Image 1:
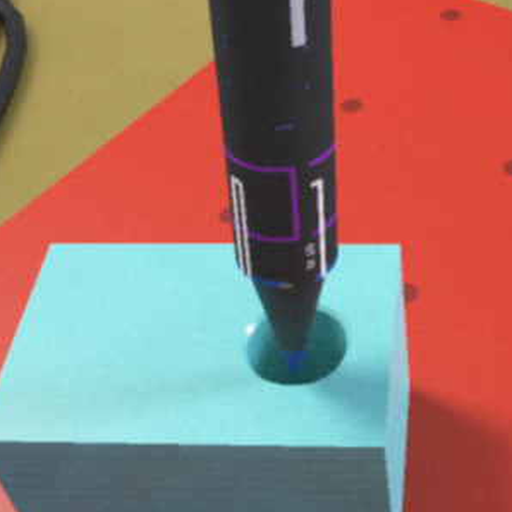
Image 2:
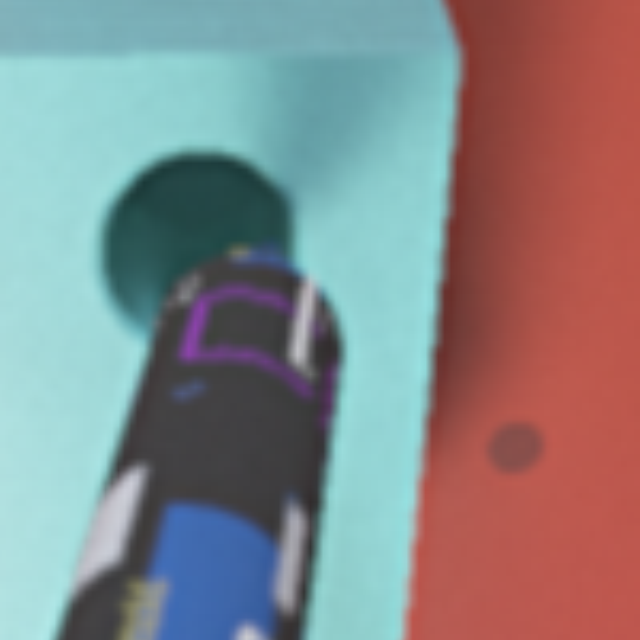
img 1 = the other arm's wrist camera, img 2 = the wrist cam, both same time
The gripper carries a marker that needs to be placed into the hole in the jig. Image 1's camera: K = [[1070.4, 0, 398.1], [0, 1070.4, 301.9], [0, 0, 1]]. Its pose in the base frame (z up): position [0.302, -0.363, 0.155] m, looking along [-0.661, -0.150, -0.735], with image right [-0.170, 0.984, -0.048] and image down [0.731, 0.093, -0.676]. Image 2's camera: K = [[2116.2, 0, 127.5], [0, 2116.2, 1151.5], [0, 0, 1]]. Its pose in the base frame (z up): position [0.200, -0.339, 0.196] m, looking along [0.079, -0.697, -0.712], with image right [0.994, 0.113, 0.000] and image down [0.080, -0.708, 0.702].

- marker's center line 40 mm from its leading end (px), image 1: [277, 105]
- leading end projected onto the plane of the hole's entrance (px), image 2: [270, 249]
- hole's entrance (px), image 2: [199, 255]
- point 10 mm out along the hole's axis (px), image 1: [287, 292]
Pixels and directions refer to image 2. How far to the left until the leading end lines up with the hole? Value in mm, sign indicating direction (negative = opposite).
5.0
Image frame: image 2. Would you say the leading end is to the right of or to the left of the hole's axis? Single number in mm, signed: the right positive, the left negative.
5.0
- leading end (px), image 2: [270, 250]
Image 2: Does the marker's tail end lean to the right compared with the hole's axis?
no
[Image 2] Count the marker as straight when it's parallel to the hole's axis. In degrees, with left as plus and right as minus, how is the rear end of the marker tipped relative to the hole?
+7°
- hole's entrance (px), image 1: [296, 342]
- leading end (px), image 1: [294, 370]
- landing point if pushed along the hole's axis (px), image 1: [294, 371]
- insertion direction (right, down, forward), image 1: [0.05, 0.68, 0.74]
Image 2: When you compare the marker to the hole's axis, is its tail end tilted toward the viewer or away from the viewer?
toward
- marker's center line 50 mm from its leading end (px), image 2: [198, 569]
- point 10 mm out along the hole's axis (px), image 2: [203, 314]
